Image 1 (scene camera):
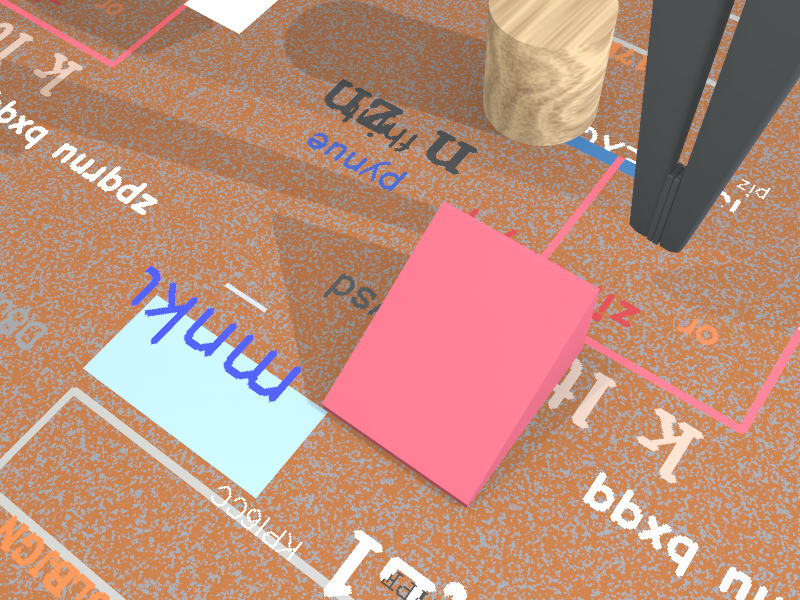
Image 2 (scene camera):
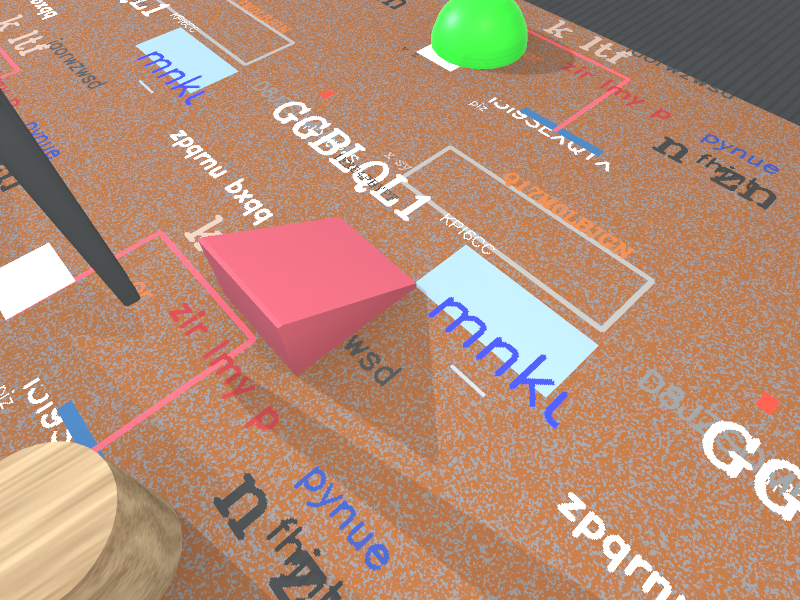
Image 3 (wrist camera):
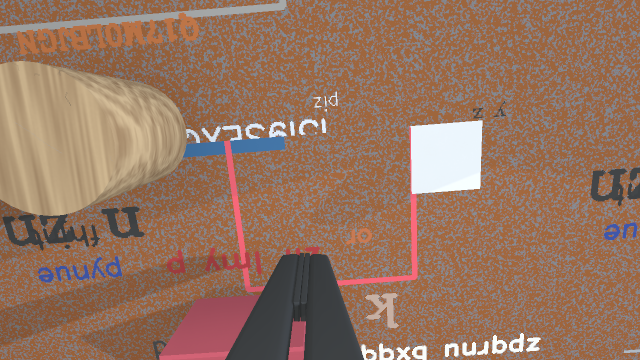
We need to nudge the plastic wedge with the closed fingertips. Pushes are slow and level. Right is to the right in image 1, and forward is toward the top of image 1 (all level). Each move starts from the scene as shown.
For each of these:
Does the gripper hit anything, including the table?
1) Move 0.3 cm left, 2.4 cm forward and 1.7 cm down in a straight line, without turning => No
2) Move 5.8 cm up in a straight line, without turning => No
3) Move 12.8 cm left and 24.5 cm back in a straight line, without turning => Yes
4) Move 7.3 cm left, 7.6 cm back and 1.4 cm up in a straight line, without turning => Yes
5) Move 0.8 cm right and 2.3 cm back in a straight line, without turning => No
